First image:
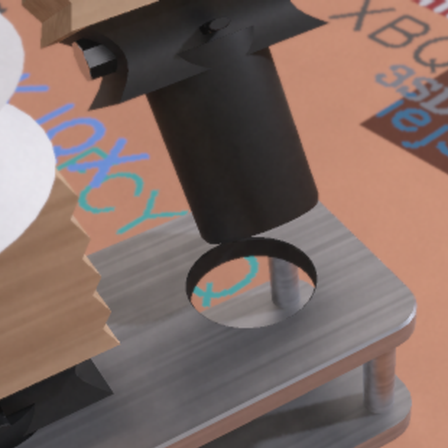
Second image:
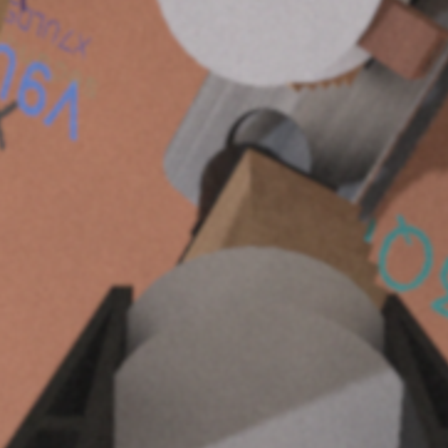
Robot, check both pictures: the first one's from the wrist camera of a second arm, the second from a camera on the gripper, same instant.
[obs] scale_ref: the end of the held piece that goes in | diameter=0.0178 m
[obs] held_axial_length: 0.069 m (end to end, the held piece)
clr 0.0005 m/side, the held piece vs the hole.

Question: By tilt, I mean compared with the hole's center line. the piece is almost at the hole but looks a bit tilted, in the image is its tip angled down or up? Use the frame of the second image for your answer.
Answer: its tip is angled up.
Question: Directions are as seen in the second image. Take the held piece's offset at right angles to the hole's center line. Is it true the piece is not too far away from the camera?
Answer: No
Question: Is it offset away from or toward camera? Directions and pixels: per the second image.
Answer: Away
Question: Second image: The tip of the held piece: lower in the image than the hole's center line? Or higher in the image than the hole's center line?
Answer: lower
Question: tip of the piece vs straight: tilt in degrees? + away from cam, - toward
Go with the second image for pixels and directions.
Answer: +22°
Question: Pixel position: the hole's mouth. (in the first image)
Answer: (251, 280)
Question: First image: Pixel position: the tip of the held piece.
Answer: (261, 220)
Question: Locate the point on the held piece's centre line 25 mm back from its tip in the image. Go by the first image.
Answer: (196, 42)
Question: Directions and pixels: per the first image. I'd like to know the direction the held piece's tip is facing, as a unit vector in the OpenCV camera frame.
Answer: [0.32, 0.87, 0.38]
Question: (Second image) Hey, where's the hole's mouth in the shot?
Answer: (265, 157)
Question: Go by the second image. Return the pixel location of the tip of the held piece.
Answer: (246, 184)
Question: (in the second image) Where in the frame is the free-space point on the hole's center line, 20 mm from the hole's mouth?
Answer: (217, 170)
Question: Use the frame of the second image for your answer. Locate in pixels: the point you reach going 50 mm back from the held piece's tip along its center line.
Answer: (252, 345)
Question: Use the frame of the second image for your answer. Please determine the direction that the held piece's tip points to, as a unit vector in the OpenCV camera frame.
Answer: [0.02, -0.24, 0.97]
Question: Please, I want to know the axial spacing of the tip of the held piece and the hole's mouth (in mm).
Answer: 8.0 mm
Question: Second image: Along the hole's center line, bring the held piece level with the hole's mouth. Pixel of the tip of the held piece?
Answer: (264, 178)
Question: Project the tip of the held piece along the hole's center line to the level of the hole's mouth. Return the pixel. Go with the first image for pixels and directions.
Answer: (266, 263)
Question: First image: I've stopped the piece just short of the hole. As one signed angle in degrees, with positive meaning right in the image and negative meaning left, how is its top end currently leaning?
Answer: -14°
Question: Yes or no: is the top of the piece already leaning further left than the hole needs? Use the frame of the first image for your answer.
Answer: yes
